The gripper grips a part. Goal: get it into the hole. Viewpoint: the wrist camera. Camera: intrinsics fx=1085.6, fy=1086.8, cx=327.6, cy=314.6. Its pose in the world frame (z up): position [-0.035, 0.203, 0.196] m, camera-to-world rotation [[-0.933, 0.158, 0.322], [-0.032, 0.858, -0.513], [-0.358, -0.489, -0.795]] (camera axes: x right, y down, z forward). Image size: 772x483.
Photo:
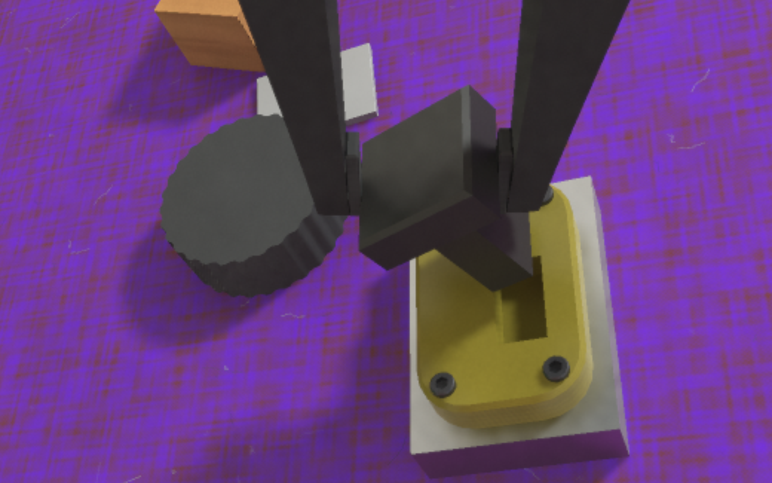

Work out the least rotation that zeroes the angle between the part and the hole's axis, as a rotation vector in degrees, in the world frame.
[-2, -21, 0]
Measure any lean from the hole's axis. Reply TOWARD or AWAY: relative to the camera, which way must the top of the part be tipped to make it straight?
TOWARD
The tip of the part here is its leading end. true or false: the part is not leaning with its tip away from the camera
true
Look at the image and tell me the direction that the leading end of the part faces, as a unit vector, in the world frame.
[-0.37, 0.03, -0.93]
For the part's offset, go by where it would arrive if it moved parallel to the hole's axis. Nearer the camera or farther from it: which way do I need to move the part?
Nearer the camera.
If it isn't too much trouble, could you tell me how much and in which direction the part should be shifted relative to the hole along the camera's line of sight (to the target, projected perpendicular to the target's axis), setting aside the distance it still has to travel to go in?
9.9 mm toward the camera
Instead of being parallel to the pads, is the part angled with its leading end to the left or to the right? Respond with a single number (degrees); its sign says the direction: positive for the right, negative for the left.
39
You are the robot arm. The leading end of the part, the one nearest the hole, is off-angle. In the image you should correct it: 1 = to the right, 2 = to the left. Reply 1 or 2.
2
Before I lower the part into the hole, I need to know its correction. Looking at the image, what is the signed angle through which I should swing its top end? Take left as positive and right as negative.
-20°
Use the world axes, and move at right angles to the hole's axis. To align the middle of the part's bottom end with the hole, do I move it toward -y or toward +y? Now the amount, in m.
+y, 0.0102 m
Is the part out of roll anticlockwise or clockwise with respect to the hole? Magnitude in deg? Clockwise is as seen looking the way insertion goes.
0°
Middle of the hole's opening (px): (519, 299)
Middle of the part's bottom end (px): (510, 246)
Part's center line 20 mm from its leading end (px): (447, 195)
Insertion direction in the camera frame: [0.36, 0.49, 0.80]
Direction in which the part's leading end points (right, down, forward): [0.67, 0.42, 0.61]
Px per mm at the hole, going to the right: 5.4
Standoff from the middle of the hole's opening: 0.0032 m
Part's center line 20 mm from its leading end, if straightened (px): (485, 185)
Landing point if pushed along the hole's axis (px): (514, 255)
